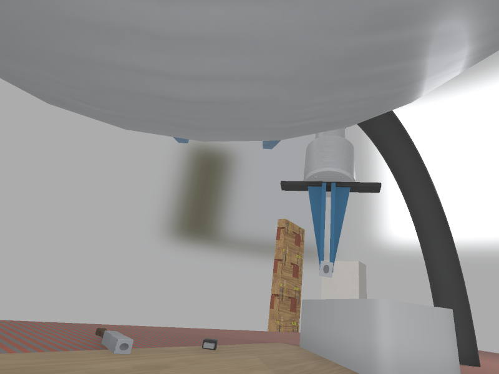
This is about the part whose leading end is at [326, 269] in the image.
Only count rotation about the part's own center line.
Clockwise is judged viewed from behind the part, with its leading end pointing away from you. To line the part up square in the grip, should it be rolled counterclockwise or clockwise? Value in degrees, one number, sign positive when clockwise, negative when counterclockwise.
4.3
